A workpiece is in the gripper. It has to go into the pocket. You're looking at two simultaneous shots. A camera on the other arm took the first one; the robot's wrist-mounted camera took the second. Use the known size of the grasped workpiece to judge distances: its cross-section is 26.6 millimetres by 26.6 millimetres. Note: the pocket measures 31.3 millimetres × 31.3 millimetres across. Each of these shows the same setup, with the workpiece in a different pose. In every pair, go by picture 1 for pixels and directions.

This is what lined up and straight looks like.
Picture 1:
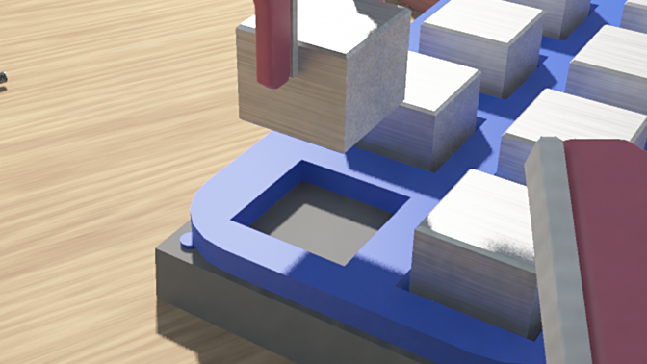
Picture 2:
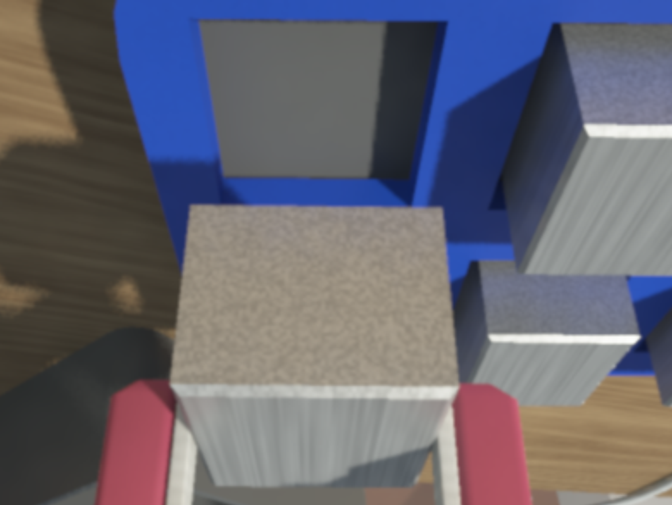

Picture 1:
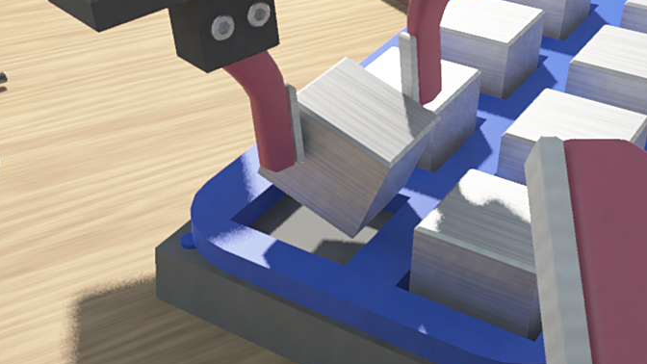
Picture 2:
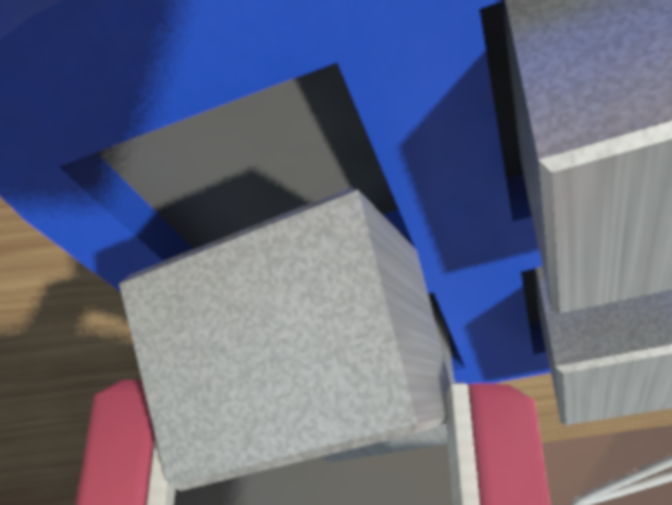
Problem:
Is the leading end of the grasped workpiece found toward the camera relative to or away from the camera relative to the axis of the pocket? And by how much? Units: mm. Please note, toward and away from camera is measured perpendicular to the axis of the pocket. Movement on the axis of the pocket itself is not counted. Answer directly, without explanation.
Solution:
away, 1 mm
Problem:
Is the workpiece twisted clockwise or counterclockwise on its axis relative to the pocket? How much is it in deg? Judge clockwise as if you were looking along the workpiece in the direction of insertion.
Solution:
counterclockwise, 2.1 degrees
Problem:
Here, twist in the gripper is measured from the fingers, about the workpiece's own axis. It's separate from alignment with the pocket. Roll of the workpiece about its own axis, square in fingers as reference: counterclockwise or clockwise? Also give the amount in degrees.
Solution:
counterclockwise, 20.9 degrees
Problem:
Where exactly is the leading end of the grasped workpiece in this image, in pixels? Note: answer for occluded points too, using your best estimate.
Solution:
[331, 182]
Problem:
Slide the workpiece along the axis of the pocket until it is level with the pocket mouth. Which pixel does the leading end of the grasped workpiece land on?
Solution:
[331, 205]

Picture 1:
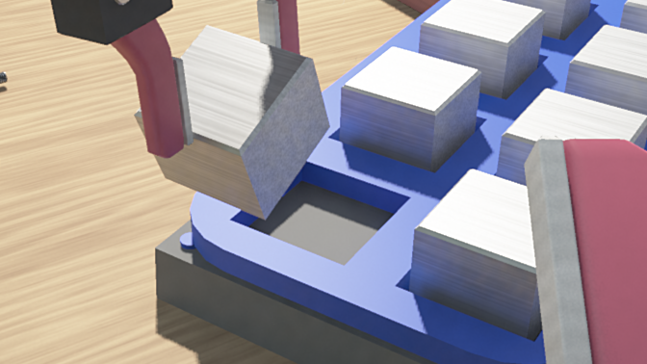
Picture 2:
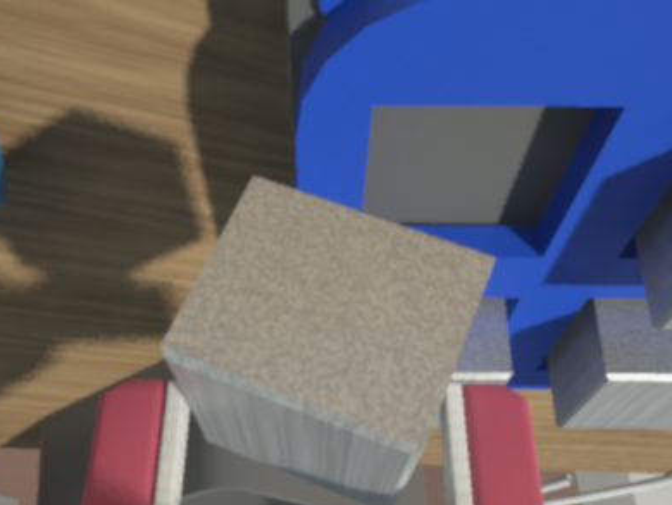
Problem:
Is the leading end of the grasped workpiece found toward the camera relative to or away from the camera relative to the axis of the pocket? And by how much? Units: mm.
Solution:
toward, 9 mm
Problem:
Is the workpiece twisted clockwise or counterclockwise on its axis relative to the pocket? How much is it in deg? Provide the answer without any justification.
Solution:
clockwise, 0.4 degrees
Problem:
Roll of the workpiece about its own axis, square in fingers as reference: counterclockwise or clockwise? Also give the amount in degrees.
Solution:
counterclockwise, 0.3 degrees
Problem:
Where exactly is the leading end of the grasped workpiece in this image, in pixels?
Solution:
[248, 154]
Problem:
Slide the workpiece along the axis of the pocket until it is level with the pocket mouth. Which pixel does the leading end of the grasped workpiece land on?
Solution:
[250, 231]

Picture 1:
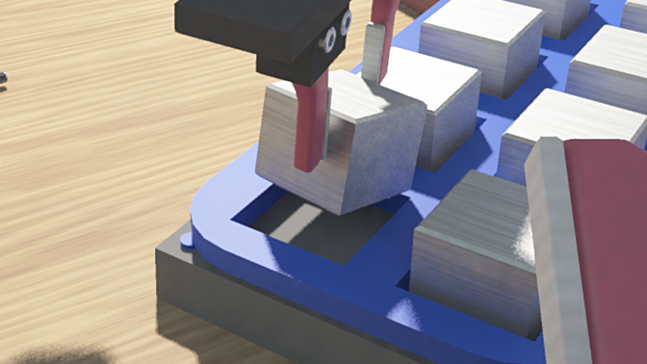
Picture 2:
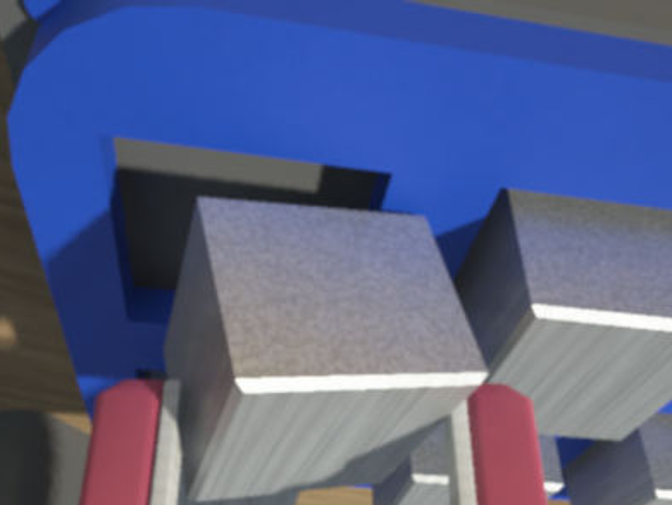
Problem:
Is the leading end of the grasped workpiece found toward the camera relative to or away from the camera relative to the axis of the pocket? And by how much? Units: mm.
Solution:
away, 5 mm
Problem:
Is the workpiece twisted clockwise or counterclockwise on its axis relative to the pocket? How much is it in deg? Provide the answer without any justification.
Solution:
clockwise, 9.8 degrees
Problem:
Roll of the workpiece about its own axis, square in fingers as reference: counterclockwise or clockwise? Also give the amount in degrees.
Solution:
clockwise, 18.9 degrees
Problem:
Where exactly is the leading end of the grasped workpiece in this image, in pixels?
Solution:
[332, 184]
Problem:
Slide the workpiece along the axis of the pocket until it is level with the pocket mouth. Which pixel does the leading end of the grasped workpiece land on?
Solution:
[332, 197]
